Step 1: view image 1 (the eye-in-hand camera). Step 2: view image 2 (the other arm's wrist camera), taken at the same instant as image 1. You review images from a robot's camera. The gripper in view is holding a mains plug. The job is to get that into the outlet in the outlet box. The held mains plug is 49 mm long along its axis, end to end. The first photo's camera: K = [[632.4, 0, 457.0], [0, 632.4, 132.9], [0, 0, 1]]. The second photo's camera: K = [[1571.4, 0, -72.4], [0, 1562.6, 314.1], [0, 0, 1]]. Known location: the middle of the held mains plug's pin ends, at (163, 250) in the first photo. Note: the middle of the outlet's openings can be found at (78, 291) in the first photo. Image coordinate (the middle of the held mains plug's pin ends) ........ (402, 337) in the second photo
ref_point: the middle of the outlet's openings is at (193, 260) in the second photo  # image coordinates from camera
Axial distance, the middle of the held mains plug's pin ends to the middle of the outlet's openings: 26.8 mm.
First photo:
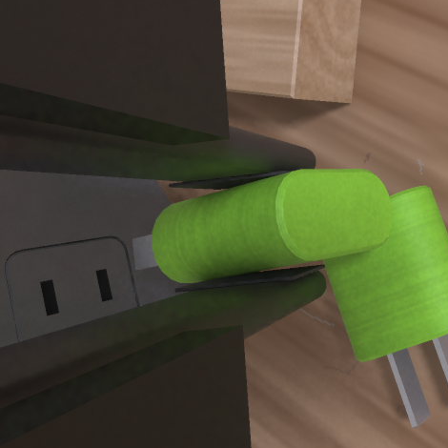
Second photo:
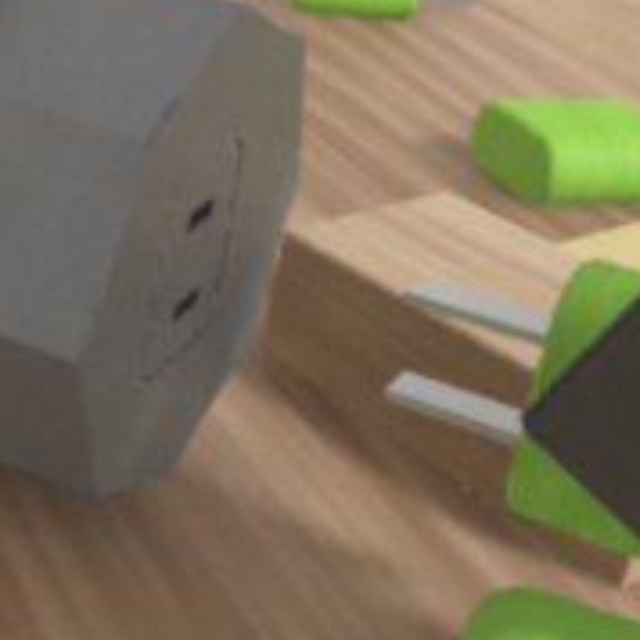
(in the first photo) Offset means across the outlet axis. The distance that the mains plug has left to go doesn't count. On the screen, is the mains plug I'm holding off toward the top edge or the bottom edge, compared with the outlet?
top

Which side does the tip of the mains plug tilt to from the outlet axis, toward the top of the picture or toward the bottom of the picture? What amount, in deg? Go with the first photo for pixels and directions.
Up, 5 deg

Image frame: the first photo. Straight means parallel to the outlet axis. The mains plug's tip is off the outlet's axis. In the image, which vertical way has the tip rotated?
Up

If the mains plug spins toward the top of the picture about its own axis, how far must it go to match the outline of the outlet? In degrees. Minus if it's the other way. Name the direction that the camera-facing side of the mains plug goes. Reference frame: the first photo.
-3

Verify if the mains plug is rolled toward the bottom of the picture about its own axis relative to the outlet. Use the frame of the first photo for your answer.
No

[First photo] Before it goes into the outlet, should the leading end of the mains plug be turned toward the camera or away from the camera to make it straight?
toward

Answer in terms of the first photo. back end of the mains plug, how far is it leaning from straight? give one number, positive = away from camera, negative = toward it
-3°

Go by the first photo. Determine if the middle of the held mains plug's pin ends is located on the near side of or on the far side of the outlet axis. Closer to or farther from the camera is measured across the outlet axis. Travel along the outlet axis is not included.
Far side

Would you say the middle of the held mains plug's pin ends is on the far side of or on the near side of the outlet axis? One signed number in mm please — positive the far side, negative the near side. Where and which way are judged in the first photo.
+2.6
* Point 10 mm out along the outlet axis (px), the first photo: (105, 280)
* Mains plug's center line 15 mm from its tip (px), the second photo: (526, 378)
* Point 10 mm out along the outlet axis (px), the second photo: (267, 284)
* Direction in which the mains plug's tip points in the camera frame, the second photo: [-0.78, -0.31, 0.54]
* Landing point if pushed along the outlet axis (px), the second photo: (197, 270)
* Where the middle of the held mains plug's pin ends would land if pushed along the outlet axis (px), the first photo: (85, 279)
